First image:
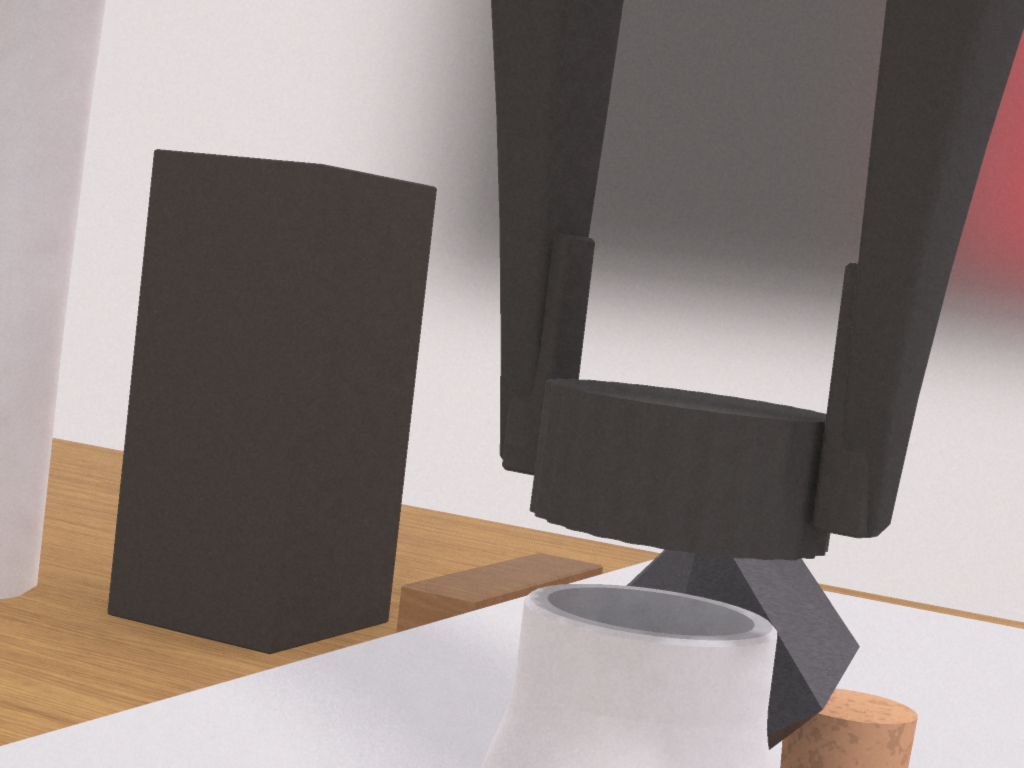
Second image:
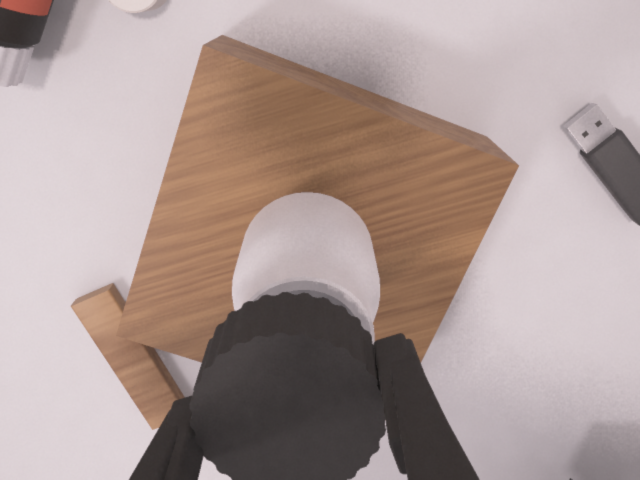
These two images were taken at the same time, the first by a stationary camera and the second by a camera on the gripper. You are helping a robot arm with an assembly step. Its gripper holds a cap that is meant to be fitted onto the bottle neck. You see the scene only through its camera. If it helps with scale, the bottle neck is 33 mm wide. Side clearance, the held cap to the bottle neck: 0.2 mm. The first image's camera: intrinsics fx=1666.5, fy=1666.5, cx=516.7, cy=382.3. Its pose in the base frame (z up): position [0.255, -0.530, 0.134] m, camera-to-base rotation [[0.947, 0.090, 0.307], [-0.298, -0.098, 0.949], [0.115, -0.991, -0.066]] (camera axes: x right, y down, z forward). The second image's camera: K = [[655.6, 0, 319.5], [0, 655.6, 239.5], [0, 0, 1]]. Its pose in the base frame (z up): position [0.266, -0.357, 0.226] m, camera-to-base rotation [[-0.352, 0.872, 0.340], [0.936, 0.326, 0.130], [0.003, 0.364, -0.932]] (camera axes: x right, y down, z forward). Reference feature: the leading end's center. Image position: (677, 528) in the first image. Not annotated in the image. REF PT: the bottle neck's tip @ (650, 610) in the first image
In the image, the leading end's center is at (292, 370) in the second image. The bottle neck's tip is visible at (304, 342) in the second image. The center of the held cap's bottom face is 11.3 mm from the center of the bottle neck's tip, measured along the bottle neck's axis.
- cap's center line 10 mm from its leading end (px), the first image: (687, 451)
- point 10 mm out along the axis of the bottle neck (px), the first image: (659, 534)
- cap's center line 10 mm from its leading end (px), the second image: (289, 398)
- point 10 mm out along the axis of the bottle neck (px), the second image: (303, 365)
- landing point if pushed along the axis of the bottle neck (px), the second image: (293, 344)
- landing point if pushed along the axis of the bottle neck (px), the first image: (666, 614)
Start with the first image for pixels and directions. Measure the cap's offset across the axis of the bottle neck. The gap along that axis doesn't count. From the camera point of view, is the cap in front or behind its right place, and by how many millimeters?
In front, 1 mm
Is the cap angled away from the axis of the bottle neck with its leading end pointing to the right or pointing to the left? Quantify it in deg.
1° left
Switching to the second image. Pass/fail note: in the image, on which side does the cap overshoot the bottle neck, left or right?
Left
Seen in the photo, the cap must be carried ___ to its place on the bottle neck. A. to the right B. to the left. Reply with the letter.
A
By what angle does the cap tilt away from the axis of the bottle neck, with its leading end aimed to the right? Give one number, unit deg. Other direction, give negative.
0
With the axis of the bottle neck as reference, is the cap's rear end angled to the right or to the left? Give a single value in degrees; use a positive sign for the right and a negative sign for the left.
0
